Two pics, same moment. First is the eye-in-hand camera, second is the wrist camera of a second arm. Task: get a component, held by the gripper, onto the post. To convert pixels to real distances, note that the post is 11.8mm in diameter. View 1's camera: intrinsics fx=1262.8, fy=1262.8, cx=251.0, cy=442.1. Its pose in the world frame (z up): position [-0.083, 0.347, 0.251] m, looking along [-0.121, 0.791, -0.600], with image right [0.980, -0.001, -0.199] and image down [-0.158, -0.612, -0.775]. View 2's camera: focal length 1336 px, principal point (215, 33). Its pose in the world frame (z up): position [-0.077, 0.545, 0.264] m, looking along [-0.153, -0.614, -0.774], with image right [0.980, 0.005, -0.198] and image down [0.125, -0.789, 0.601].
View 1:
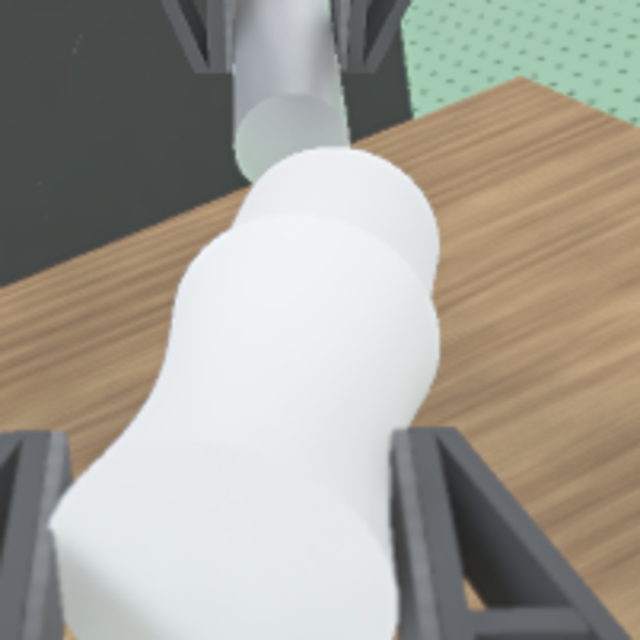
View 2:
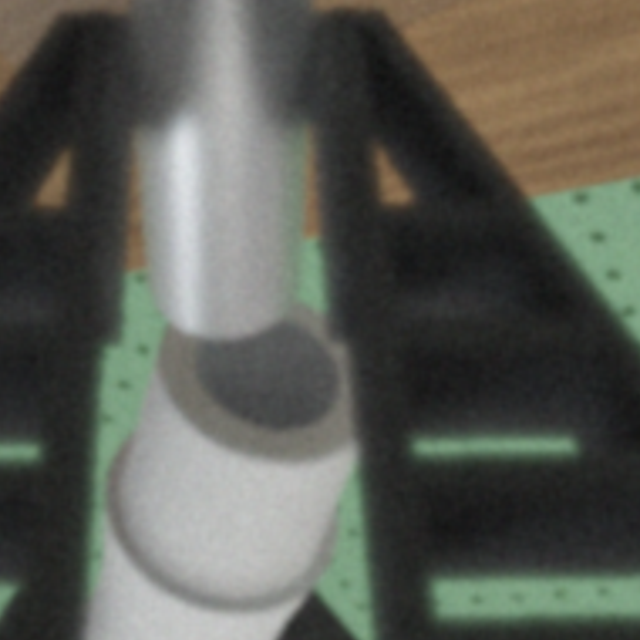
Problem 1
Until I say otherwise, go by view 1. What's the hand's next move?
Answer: Tilt the component's back end 11.6° right and 9.9° away from the camera, pivoting on its leading end. Move the component 3.4 mm left and 1.9 mm toward the camera. Then guide it straight on.
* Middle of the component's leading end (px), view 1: (337, 243)
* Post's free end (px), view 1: (292, 146)
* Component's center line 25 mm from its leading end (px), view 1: (290, 379)
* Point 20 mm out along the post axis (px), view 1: (301, 258)
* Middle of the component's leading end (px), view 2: (268, 369)
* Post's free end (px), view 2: (224, 273)
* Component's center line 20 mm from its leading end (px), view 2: (219, 512)
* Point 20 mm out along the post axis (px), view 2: (226, 414)
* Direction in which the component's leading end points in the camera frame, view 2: [0.21, -0.81, -0.55]
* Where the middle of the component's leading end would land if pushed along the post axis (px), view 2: (271, 257)
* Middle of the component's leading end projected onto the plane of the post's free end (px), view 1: (327, 158)
